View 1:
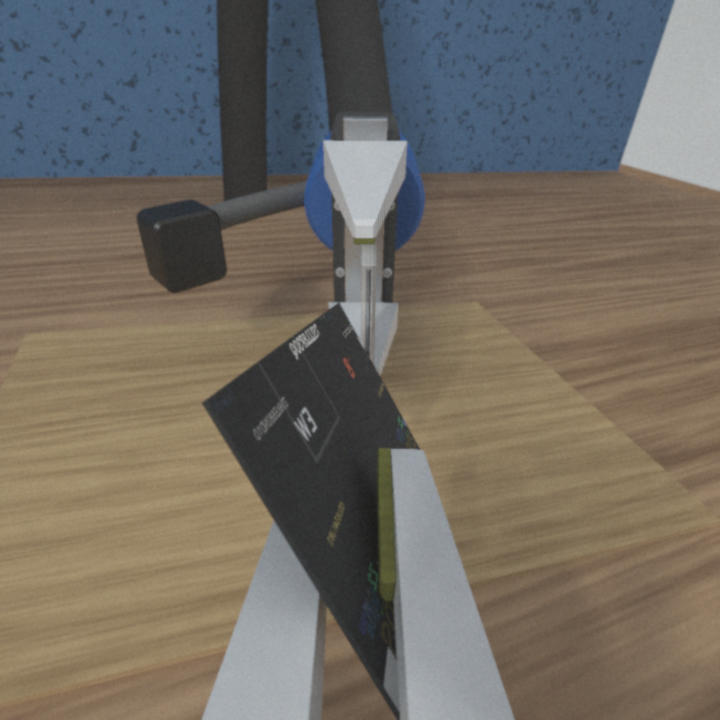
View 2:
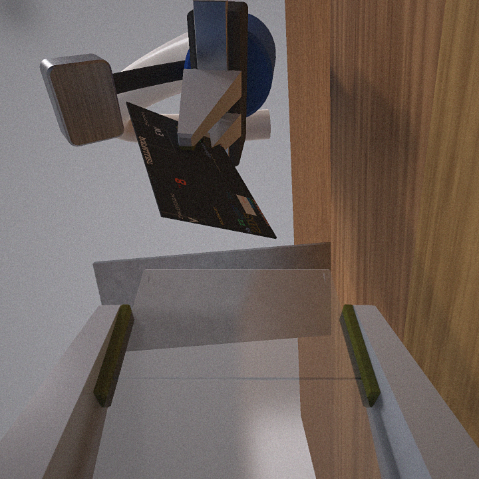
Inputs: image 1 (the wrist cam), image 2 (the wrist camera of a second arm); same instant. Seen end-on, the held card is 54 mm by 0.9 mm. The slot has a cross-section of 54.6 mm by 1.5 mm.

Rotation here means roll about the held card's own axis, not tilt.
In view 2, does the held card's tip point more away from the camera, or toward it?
toward
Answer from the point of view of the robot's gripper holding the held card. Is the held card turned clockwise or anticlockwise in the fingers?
anticlockwise
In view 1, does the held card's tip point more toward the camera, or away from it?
away
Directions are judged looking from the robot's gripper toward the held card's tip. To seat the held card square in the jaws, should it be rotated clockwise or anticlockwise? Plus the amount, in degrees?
clockwise, 30°
